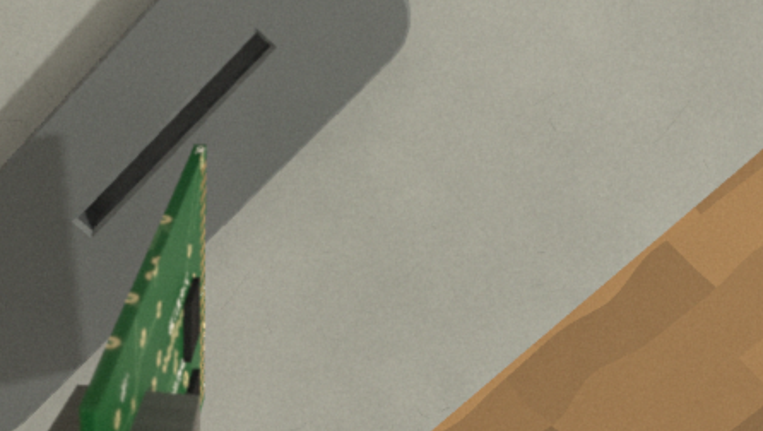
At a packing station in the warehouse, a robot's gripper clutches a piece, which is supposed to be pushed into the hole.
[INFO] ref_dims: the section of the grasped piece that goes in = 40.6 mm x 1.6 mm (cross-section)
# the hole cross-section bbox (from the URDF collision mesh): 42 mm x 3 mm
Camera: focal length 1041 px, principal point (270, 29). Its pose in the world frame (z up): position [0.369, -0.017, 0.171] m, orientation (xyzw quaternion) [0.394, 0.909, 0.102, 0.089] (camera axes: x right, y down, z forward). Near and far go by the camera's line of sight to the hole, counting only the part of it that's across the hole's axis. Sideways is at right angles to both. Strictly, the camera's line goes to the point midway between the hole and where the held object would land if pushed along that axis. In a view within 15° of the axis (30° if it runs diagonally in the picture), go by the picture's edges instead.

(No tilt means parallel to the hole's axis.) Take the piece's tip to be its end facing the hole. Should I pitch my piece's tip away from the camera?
Yes.
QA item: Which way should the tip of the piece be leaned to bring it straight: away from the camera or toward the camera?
The tip should be leaned 3° away from the camera.
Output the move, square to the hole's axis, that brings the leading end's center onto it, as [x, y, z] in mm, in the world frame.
[-6.6, -14.9, 0.0]
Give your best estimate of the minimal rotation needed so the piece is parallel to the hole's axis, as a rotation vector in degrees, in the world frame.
[1, -3, 0]
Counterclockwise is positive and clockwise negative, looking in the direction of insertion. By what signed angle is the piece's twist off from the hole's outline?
+41°
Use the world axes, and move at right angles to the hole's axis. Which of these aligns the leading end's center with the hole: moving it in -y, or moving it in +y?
-y
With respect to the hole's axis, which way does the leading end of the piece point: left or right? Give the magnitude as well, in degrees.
0 degrees
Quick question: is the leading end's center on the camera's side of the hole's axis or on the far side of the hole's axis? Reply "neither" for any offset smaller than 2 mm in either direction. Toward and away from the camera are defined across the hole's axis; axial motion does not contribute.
Far side
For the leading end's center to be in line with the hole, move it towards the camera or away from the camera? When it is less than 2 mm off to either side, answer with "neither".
Towards
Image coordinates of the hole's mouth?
(170, 136)
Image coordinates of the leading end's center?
(199, 275)
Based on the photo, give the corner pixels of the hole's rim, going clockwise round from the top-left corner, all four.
(255, 33), (270, 47), (90, 232), (76, 220)
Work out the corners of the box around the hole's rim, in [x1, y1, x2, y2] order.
[76, 33, 270, 232]
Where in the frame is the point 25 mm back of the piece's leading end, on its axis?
(163, 386)
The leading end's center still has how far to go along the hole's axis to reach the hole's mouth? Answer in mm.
15 mm
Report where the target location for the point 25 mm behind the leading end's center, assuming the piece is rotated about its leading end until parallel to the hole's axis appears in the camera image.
(168, 378)
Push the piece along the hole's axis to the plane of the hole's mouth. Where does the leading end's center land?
(214, 227)
